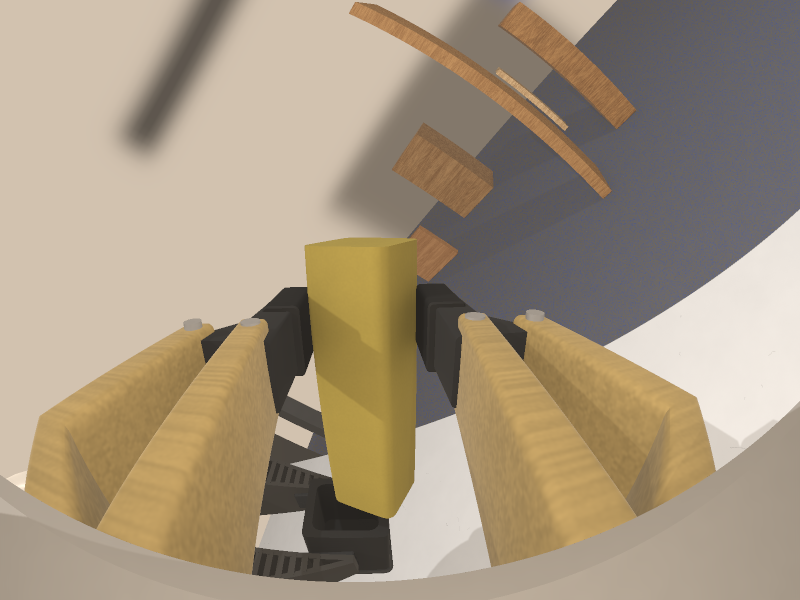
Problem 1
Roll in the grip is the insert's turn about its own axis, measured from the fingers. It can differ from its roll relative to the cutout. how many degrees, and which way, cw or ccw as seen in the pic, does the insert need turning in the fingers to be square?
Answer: 28° ccw
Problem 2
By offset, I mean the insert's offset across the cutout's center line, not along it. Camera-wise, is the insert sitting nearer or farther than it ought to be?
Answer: farther
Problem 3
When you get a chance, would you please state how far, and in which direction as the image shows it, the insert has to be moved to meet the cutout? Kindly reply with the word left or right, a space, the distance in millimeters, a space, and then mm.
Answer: left 14 mm
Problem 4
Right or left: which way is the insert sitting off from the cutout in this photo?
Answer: right
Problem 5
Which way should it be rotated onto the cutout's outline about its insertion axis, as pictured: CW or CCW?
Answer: CCW
